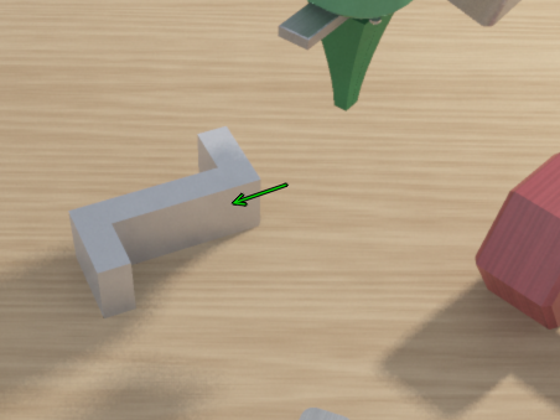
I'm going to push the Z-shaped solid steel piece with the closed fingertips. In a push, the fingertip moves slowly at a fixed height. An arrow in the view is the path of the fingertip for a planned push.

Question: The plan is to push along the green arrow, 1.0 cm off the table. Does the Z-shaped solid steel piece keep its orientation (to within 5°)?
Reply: Yes.
